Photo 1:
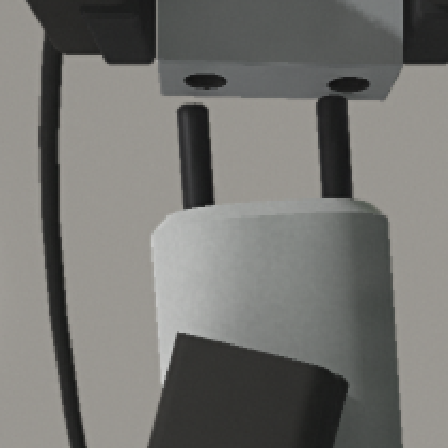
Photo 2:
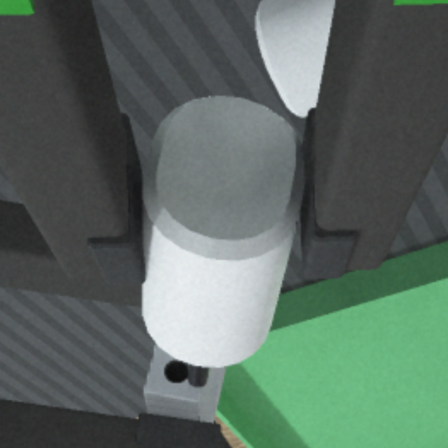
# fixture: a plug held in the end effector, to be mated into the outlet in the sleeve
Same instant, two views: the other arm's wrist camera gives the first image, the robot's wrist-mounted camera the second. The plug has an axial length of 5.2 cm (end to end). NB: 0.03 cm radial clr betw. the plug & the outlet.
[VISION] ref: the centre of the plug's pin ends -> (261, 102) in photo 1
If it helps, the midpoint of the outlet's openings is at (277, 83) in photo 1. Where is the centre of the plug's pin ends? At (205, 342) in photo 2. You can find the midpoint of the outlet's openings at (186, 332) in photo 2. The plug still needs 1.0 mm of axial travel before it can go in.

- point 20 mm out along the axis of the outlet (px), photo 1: (278, 232)
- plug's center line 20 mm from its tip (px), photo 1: (271, 249)
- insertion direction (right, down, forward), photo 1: [0.00, -1.00, 0.06]
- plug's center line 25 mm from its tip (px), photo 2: (214, 270)
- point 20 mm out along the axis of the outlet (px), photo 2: (180, 281)
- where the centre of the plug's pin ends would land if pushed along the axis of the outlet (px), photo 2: (205, 344)
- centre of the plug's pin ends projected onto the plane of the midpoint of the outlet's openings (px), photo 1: (261, 95)
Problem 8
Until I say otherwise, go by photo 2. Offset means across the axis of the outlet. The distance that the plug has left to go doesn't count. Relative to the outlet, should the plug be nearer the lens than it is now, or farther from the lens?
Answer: Farther
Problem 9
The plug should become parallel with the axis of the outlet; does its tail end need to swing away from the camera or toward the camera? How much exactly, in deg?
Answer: 2 degrees toward
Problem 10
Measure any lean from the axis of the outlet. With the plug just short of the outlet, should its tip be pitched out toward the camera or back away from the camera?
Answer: Back away from the camera
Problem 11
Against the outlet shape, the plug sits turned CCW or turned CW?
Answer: CCW
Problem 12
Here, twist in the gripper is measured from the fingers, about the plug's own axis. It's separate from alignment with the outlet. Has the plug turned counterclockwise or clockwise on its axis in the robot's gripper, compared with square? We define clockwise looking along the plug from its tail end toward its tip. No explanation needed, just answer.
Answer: clockwise
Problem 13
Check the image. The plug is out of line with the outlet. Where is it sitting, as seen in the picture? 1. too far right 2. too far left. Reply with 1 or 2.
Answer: 1
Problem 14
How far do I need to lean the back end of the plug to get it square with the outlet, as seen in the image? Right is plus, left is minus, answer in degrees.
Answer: -6°
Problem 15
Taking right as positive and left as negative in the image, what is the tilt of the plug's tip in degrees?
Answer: -6°
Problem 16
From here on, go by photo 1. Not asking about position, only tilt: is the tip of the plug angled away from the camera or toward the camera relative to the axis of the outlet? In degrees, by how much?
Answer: 5 degrees toward
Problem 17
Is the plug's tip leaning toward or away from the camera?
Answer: It's leaning toward the camera.
